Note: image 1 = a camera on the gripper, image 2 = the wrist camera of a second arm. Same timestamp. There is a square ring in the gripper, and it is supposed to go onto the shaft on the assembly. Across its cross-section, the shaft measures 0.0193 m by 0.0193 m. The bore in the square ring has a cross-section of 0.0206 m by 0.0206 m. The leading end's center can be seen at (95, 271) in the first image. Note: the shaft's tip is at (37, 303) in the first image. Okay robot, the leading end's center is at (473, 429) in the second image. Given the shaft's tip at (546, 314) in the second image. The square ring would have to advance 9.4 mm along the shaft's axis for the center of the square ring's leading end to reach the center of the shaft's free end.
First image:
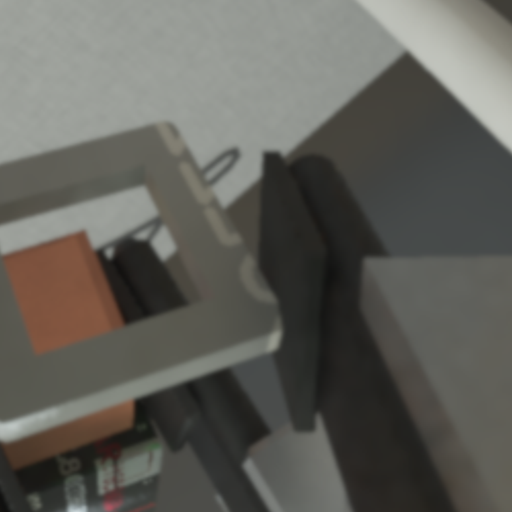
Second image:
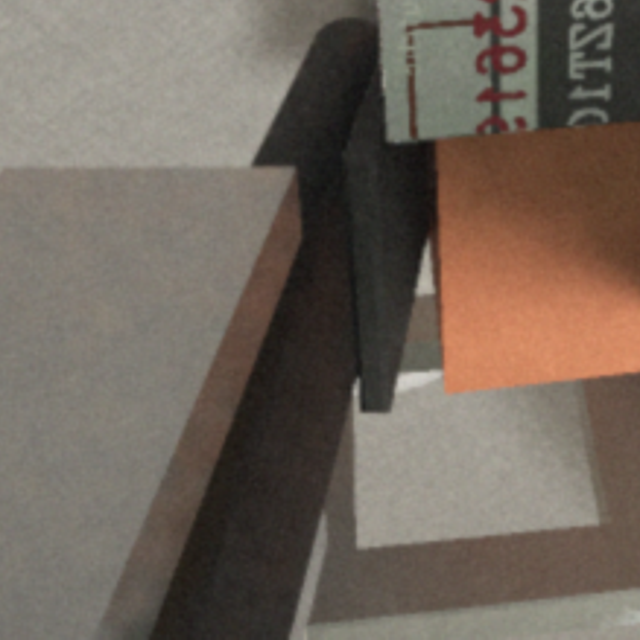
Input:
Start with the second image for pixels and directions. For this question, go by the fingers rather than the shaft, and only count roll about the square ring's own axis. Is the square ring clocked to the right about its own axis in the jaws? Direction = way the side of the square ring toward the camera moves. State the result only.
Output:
No
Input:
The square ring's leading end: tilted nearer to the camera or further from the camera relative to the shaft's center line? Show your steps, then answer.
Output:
Leading end at (473, 429)
10 mm back along its center line: (469, 501)
If it were straight, that would be at (475, 507)
The difference has a component of 6.1 px further from the camera
At about 9.23 px/mm, that's 6.1 / 9.23 = 0.7 mm
Its tail end leans asin(0.7 / 10) = 4° that way, so its leading end points nearer to the camera
Final answer: Nearer
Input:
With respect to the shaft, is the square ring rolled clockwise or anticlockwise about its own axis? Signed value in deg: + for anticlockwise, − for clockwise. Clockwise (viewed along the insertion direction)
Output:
1
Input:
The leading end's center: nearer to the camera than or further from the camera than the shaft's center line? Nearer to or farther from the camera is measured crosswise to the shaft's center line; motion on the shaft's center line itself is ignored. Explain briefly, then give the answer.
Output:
The second image: leading end at (473, 429), shaft at (546, 314)
The first image: leading end at (95, 271), shaft at (37, 303)
Let g be the gap along the axis, d the offset away from the second image's camera, and s the offset to the right in the second image
s ≈ -6.4 mm
In the second image it looks 9.8 mm out along the axis: 0.73 g - 0.69 d - 0.03 s = 9.8
In the first image it looks 2.5 mm out along the axis: 0.47 g + 0.85 d - 0.25 s = 2.5
Solving: g = 9.3 mm, d = -4.1 mm
Final answer: Nearer
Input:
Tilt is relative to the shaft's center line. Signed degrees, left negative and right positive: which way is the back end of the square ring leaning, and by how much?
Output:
-3°
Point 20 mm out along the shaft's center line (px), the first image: (25, 217)
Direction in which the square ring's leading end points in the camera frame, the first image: [-0.02, 0.70, 0.71]
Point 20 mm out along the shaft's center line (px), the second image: (544, 473)
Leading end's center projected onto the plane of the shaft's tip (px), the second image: (472, 350)
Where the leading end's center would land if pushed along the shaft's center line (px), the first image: (97, 308)
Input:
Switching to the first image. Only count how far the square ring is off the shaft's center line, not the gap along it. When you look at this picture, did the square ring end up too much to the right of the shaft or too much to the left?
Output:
right
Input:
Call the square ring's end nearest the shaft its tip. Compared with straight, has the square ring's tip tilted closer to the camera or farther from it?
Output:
Closer to the camera.
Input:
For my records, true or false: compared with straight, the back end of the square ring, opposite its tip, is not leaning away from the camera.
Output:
False
